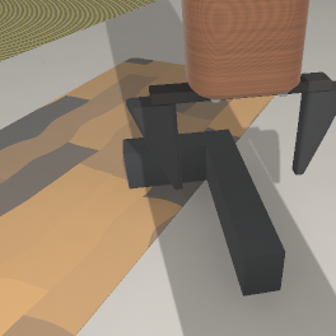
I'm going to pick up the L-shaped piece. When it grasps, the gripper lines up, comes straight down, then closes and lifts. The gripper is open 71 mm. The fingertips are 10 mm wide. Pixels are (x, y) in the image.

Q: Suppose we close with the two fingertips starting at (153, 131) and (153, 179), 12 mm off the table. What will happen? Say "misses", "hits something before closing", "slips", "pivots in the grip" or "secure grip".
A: secure grip
